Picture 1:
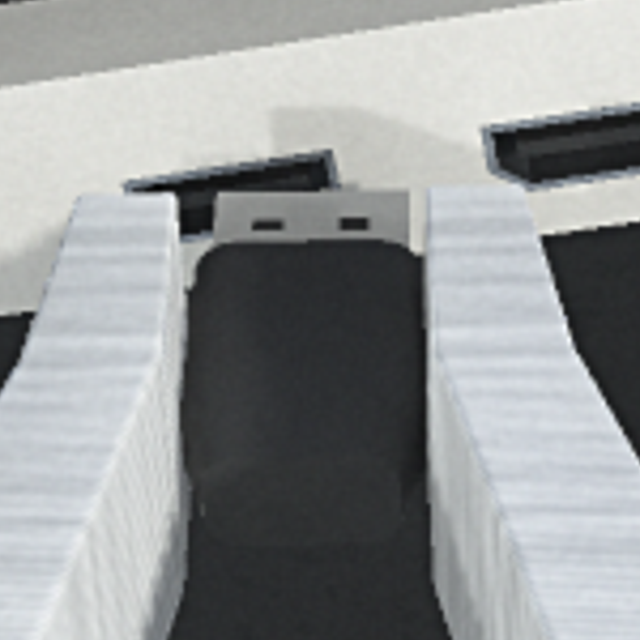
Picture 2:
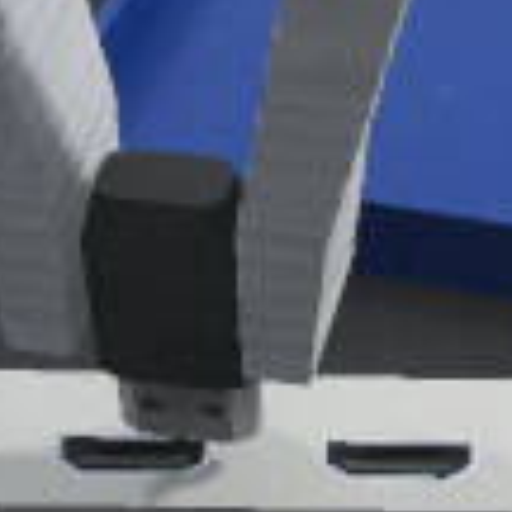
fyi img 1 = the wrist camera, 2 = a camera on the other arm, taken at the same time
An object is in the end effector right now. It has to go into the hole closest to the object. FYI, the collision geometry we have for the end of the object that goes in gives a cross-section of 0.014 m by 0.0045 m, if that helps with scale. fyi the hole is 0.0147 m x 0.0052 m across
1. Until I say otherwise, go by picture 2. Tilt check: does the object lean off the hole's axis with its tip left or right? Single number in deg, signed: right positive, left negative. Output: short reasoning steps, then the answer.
Tip at (190, 426)
30 mm back along its center line: (164, 177)
If it were straight, that would be at (169, 176)
The difference has a component of 5.7 px left
At about 10.91 px/mm, that's 5.7 / 10.91 = 0.5 mm
Its rear end leans asin(0.5 / 30) = 1° that way, so its tip points right
Answer: 1
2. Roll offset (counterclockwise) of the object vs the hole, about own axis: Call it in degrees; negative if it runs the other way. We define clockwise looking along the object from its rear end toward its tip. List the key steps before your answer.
Across its tip, its midline runs from (123, 418) to (258, 433)
Matched to the hole, that would run from (121, 425) to (260, 426)
So it's rolled about 9° clockwise
Answer: -9
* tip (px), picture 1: (314, 213)
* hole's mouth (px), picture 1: (235, 199)
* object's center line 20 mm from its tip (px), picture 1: (305, 395)
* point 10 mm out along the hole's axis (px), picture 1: (230, 283)
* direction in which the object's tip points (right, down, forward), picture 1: [0.00, -0.60, 0.80]
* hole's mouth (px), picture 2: (132, 455)
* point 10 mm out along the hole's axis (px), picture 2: (124, 378)
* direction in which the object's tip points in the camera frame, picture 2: [-0.01, 0.66, 0.75]
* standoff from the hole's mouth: 3.7 mm
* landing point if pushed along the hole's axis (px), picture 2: (193, 453)
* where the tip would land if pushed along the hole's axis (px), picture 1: (314, 183)
